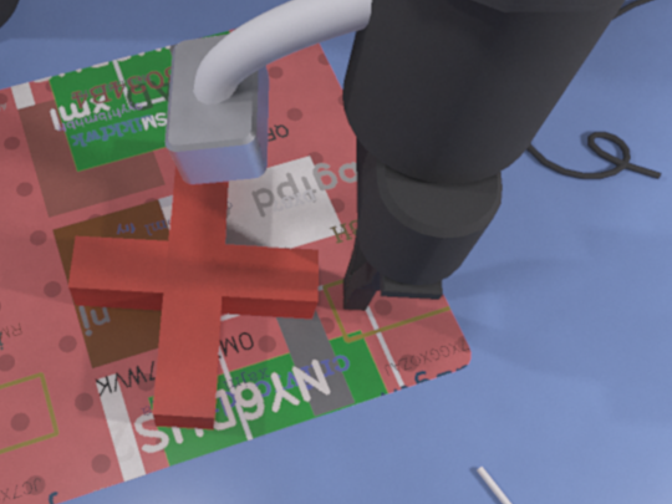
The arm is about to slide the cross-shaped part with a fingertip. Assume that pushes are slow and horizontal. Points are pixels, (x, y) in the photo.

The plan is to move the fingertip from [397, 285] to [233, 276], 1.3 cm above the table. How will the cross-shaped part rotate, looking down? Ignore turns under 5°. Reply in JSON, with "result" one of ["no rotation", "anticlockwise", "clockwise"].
{"result": "no rotation"}
